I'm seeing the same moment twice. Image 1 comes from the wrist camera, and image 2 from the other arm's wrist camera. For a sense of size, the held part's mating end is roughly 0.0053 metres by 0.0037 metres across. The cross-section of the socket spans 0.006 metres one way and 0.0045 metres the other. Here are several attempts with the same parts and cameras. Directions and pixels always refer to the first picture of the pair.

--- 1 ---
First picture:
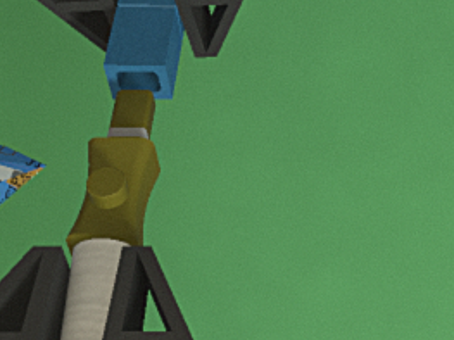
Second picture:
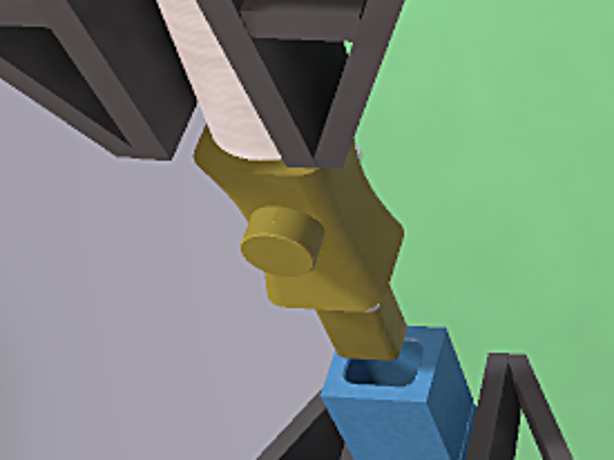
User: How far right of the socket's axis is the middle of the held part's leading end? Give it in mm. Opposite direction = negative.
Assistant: +0.2

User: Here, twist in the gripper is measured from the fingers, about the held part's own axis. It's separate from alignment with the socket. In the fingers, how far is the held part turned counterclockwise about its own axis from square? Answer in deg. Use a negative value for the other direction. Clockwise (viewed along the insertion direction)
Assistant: 0

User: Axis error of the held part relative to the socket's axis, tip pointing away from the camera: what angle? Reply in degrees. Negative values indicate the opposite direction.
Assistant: 0
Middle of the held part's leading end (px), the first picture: [136, 98]
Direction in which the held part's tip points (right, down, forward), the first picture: [-0.01, -0.76, 0.65]

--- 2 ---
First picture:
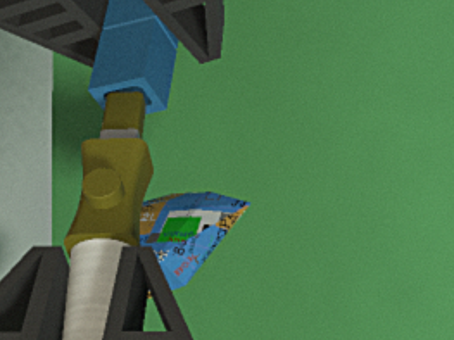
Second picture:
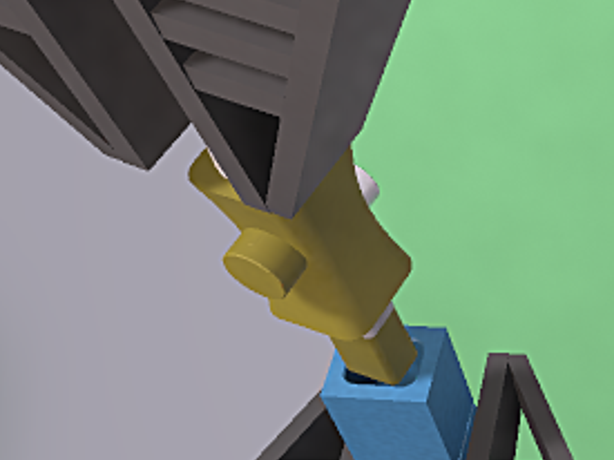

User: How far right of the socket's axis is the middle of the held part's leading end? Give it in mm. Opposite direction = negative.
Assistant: -0.1

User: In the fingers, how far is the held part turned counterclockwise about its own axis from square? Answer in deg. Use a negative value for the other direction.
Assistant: 0

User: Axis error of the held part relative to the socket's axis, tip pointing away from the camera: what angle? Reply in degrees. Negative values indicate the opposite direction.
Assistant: +2
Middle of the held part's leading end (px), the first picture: [126, 100]
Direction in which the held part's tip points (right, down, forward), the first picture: [-0.06, -0.75, 0.66]
